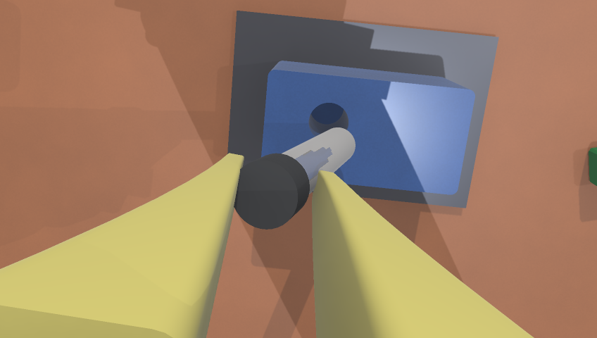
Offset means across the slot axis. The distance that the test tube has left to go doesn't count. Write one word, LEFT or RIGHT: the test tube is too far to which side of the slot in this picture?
RIGHT
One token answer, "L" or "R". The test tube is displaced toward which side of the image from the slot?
R
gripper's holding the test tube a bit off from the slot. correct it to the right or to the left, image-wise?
to the left
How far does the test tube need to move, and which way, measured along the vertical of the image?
6.1 mm toward the top
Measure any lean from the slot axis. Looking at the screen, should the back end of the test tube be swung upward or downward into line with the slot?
downward
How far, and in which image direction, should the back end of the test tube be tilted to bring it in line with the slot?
14° to the right
